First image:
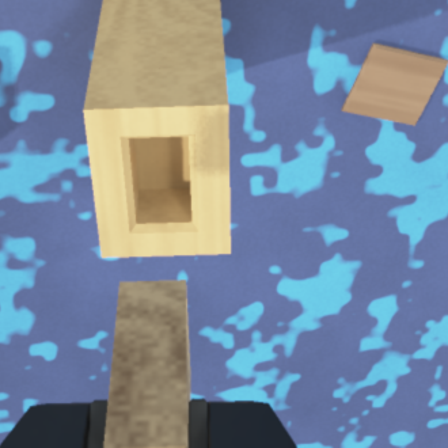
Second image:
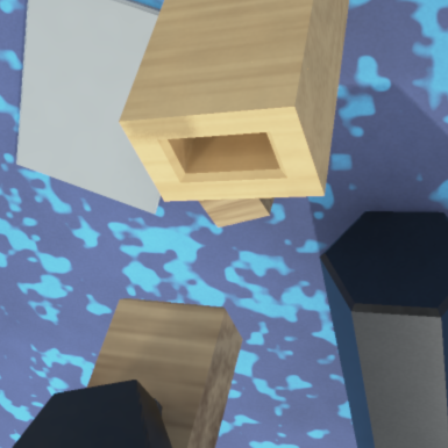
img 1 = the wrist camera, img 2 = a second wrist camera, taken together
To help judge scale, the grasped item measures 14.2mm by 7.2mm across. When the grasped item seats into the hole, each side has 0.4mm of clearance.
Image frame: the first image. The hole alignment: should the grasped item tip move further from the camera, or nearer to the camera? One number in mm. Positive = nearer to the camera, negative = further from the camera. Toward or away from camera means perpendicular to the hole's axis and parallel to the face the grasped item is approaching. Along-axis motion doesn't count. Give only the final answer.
-0.3
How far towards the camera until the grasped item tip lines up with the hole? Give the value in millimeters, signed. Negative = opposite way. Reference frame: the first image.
-0.3
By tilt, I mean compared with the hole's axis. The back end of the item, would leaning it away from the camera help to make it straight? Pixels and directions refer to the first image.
Yes
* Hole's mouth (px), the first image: (161, 186)
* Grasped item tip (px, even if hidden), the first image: (156, 326)
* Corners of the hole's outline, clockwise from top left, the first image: (128, 142), (188, 140), (192, 226), (135, 228)
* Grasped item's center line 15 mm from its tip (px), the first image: (152, 437)
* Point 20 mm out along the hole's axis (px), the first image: (157, 292)
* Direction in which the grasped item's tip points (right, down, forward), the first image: [0.00, -0.48, 0.87]
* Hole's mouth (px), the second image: (222, 159)
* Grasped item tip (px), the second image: (181, 315)
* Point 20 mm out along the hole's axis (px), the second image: (193, 277)
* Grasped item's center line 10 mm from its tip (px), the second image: (157, 391)
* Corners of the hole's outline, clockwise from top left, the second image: (165, 144), (265, 137), (279, 174), (184, 178)
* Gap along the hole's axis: 25.5 mm
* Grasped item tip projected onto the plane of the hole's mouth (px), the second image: (220, 159)
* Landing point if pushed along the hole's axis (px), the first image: (161, 184)
